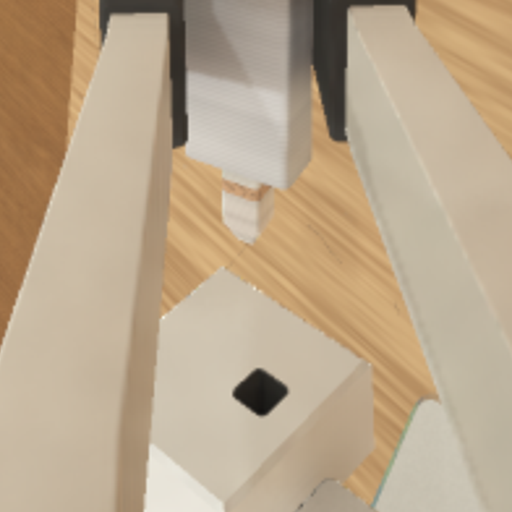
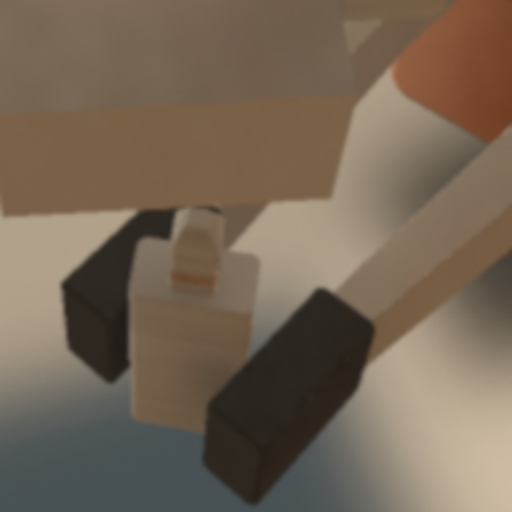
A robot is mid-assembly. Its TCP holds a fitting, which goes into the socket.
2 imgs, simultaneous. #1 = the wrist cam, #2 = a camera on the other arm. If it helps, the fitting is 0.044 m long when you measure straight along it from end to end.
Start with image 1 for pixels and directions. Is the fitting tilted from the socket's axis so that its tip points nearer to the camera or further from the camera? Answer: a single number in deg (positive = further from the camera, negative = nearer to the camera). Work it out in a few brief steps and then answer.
If it were straight, the fitting would be seen about 47° from end-on
It's seen about 50° from end-on
Its back end leans 50 - 47 = 3° further from the camera, so its tip points nearer to the camera
=> -3
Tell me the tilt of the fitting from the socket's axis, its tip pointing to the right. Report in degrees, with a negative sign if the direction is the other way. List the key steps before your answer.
Tip at [249, 236]
30 mm back along its center line: [247, 15]
If it were straight, that would be at [233, 25]
The difference has a component of 14.7 px to the right
At about 9.01 px/mm, that's 14.7 / 9.01 = 1.6 mm
Its back end leans asin(1.6 / 30) = 3° that way, so its tip points to the left
=> -3
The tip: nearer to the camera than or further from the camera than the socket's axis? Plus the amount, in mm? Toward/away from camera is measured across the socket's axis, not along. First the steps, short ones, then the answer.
Image 1: tip at [249, 236], socket at [260, 392]
Image 2: tip at [198, 217], socket at [217, 75]
Let g be the gap along the axis, d the offset away from image 1's camera, and s the offset to the right in image 1
s ≈ 0.0 mm
In image 1 it looks 16.7 mm out along the axis: 0.65 g + 0.76 d = 16.7
In image 2 it looks -0.6 mm across the axis (right is positive): -0.57 d + 0.82 s = -0.6
Solving: g = 24.5 mm, d = 1.1 mm
=> 1.1 mm further
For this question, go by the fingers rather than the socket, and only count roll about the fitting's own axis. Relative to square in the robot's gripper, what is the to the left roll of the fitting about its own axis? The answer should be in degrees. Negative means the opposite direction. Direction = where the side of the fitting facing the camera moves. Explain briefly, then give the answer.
Across its tip, its midline runs from [241, 233] to [257, 239]
Square in the fingers, that would run from [240, 236] to [258, 236]
So it's rolled about 32° to the left
=> 32
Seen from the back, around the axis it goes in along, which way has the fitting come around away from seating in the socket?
Counterclockwise
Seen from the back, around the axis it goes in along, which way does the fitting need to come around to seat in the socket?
Clockwise
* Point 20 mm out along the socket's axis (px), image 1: [251, 270]
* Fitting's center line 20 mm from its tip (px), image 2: [192, 312]
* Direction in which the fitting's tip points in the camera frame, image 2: [-0.05, -0.63, -0.77]
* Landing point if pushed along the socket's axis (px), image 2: [208, 84]
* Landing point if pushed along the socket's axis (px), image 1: [260, 384]
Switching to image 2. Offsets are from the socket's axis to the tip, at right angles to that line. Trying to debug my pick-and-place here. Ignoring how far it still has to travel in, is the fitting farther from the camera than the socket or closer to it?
Closer
